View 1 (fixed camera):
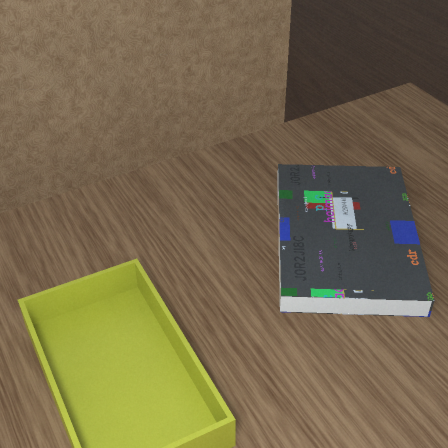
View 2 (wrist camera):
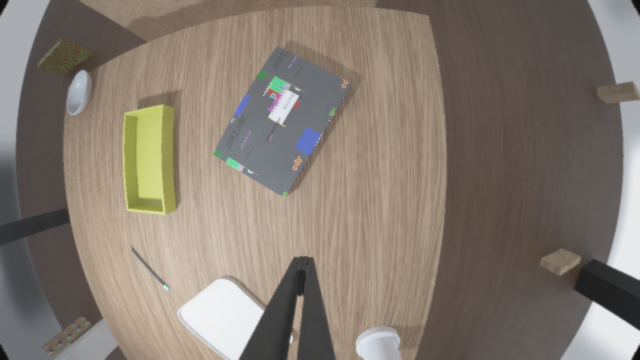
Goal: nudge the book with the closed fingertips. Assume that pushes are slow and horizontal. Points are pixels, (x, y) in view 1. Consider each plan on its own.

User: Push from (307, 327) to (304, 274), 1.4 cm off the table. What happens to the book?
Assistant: It slides, and turns clockwise by about 10° (seen from above).

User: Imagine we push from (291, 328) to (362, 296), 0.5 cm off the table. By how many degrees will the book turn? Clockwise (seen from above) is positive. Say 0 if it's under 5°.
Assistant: -15

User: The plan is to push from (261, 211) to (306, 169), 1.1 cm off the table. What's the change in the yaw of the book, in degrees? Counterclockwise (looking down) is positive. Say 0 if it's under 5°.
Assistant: -17

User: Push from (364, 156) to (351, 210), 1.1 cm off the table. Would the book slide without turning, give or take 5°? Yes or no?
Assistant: Yes

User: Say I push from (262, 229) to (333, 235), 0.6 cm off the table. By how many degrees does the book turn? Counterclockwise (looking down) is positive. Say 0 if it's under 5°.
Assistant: 0

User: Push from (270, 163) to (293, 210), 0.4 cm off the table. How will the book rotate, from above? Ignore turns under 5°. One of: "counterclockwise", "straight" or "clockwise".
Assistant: counterclockwise

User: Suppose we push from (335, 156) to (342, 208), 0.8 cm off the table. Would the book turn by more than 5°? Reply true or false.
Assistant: false

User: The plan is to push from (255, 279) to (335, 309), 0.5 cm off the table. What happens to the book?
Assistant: It slides, and turns counterclockwise by about 25° (seen from above).

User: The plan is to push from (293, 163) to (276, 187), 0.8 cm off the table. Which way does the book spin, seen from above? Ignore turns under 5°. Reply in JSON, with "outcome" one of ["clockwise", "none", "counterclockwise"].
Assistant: {"outcome": "counterclockwise"}

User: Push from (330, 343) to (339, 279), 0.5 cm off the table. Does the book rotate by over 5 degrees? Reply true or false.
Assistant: false

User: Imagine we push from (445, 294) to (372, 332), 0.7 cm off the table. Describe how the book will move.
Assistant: It slides, and turns clockwise by about 25° (seen from above).
